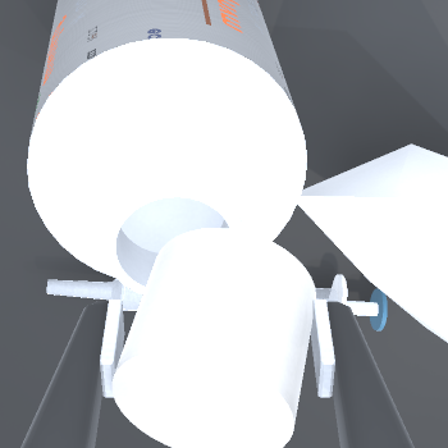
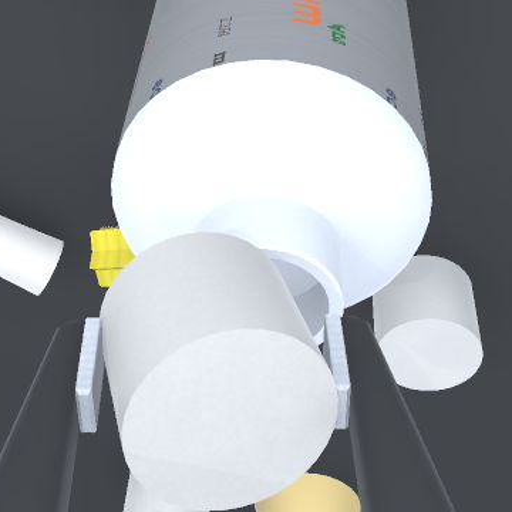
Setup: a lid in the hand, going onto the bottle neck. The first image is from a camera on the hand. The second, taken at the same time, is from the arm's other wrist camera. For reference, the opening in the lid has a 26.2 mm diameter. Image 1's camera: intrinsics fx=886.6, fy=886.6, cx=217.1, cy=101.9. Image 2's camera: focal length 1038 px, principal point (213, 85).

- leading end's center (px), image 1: (234, 284)
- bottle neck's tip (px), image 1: (174, 246)
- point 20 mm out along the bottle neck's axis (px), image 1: (179, 322)
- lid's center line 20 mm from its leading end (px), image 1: (208, 382)
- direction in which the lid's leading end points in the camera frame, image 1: [0.22, -0.62, 0.75]
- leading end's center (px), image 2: (194, 315)
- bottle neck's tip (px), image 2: (263, 305)
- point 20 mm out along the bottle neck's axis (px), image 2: (256, 409)
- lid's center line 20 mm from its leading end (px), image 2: (223, 399)
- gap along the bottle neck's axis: 6.5 mm
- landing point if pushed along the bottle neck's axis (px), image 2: (198, 284)
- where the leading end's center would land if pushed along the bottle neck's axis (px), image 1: (230, 261)

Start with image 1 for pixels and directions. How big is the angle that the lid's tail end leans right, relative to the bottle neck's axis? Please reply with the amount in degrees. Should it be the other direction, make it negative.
-19

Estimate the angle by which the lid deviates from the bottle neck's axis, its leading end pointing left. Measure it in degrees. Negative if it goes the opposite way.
-19

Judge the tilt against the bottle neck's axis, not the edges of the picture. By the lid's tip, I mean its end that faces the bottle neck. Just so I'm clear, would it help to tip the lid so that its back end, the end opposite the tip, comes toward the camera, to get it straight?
Yes

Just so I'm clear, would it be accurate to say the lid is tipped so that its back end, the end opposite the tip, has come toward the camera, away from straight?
No

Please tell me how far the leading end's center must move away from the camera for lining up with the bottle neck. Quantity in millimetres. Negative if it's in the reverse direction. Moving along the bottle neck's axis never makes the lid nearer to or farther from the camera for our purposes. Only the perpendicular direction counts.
-5.0

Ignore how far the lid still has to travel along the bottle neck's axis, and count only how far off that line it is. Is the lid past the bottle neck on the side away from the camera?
Yes
